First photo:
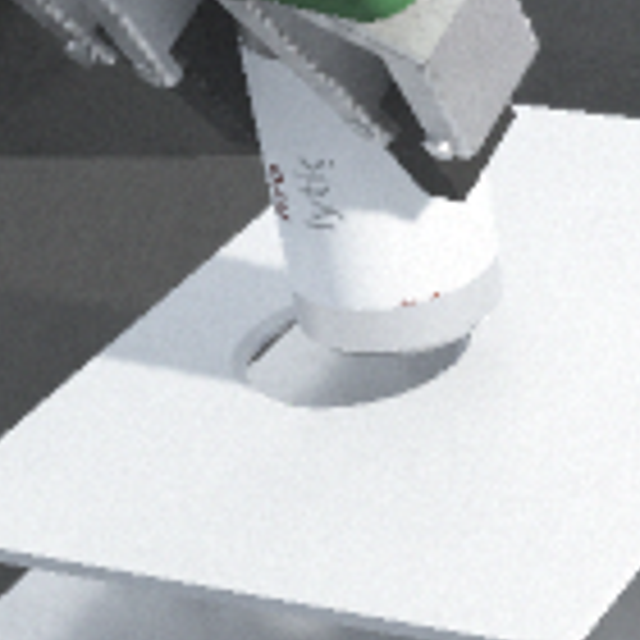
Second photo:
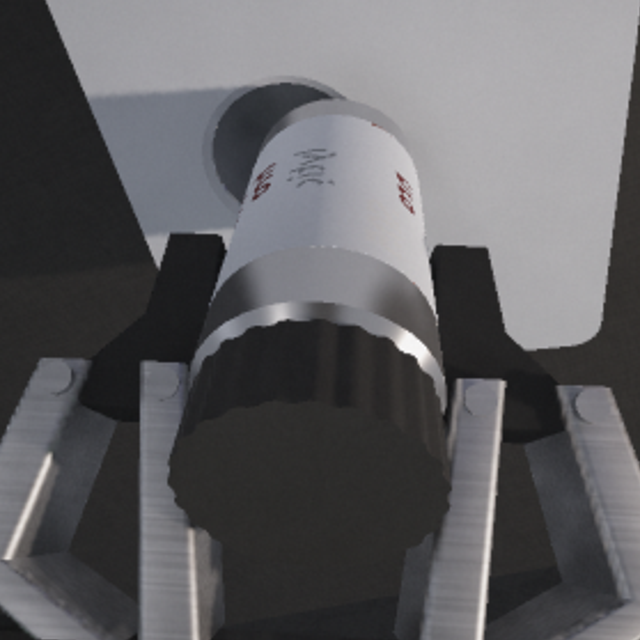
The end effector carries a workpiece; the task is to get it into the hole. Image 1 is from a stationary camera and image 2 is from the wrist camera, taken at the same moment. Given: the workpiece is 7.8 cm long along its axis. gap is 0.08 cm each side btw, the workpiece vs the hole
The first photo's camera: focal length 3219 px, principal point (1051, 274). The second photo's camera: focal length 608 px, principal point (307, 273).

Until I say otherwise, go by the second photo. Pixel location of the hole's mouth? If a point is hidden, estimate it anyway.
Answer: (288, 161)
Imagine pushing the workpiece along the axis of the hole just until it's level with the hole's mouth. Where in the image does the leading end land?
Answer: (336, 154)
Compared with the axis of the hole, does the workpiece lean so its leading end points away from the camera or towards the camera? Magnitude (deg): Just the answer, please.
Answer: 0 degrees
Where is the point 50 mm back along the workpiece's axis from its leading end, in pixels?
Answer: (322, 329)
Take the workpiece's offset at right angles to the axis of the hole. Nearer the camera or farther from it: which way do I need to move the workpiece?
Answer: Farther from it.
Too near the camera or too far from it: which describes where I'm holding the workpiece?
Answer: Too near the camera.
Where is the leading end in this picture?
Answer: (336, 171)
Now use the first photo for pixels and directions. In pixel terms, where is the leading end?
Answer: (403, 312)
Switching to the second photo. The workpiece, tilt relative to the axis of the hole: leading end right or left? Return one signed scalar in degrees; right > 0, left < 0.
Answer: 2
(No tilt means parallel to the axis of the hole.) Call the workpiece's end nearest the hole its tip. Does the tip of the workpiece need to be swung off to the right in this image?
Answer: No.
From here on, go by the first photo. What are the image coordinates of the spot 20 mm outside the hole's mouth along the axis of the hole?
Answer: (333, 240)
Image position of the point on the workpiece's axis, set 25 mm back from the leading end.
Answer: (377, 175)
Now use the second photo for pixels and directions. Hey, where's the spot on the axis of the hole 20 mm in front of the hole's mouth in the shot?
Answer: (280, 206)
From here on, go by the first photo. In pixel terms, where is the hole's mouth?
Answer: (351, 346)
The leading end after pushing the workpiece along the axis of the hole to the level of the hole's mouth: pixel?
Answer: (410, 355)
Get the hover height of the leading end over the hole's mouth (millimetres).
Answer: 8 mm
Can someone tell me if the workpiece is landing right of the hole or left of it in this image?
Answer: It's landing right of it.
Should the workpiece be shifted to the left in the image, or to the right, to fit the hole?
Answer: It should be shifted to the left.
